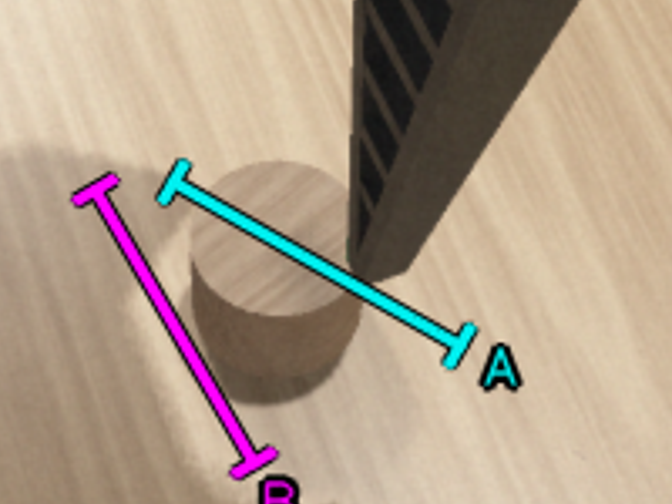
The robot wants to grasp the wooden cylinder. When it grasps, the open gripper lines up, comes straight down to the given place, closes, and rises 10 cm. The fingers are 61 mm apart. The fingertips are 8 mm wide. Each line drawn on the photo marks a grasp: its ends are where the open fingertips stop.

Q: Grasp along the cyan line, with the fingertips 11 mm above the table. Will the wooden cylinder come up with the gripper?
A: Yes.
